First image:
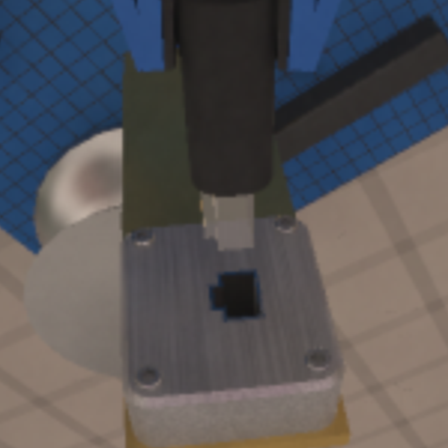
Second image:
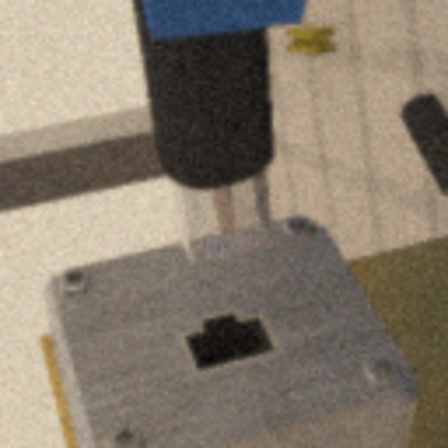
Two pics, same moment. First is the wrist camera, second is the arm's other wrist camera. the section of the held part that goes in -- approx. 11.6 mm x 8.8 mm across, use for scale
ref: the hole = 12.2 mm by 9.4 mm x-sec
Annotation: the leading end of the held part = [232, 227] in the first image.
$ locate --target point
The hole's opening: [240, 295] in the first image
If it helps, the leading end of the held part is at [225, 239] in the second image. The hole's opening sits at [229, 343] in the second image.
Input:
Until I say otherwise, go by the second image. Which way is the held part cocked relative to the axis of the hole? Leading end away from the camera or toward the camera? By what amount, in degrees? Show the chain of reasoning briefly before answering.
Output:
Leading end at [225, 239]
30 mm back along its center line: [204, 54]
If it were straight, that would be at [221, 52]
The difference has a component of 1.1 px toward the camera
At about 4.49 px/mm, that's 1.1 / 4.49 = 0.2 mm
Its back end leans asin(0.2 / 30) = 0° that way
So: 0°
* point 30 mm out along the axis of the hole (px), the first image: [239, 187]
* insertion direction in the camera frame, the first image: [0.02, 0.72, 0.69]
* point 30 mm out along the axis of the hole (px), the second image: [227, 190]
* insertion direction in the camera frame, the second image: [0.03, 0.75, 0.66]
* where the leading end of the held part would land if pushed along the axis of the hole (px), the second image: [226, 337]
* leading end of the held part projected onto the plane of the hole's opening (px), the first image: [234, 295]
